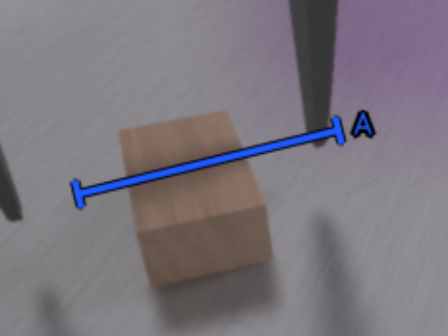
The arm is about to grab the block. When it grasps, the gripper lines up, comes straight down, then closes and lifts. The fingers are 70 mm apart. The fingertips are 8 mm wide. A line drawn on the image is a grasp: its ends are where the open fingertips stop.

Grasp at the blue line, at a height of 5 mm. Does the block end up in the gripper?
Yes.
